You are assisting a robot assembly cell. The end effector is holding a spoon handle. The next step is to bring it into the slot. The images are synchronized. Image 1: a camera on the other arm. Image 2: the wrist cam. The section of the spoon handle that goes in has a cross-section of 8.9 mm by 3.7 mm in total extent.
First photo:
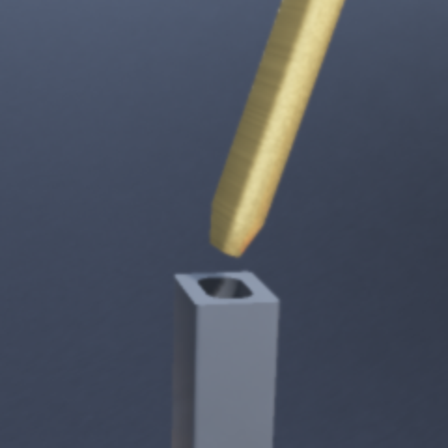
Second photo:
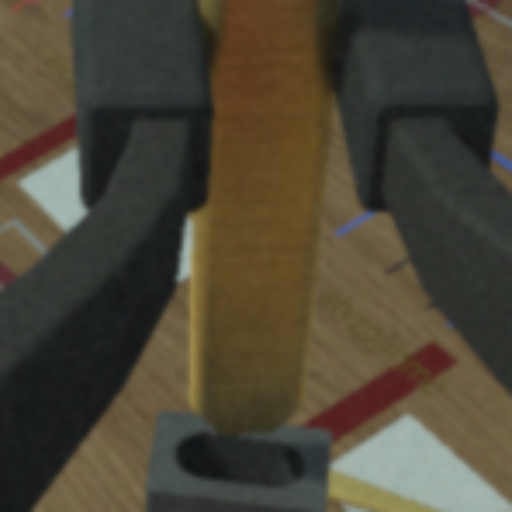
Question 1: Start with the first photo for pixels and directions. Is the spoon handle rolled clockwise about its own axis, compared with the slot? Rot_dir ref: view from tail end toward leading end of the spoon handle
no
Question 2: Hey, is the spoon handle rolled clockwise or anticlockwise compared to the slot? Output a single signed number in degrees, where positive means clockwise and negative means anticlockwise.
-10
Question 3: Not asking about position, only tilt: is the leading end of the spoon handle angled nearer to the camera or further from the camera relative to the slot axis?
nearer
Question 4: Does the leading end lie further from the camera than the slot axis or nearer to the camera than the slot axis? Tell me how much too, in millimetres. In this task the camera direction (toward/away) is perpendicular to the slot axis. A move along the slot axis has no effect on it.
0 mm
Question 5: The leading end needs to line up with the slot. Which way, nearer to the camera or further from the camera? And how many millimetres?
0 mm
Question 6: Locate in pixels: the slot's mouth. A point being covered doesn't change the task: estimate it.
[224, 287]
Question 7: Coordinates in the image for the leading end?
[224, 249]
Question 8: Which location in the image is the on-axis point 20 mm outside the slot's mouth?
[230, 95]
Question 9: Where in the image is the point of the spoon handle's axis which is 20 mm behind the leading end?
[290, 62]
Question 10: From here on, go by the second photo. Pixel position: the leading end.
[245, 421]
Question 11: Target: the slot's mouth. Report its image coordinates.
[239, 459]
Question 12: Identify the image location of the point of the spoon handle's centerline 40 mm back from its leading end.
[261, 125]
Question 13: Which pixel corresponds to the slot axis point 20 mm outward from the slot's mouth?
[255, 265]
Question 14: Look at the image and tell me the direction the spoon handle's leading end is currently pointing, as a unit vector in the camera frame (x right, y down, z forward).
[0.06, 0.63, 0.78]
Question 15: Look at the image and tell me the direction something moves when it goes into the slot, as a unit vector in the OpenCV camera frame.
[0.00, 0.84, 0.55]
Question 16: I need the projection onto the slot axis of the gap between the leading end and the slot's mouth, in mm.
4 mm
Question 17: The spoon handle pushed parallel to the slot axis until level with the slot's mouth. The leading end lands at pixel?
[242, 459]
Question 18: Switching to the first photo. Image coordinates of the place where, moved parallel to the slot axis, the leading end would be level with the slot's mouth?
[223, 287]
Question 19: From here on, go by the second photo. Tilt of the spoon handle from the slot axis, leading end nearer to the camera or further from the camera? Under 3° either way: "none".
further
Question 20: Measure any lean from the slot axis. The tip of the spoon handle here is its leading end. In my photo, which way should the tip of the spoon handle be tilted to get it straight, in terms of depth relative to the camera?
Toward the camera
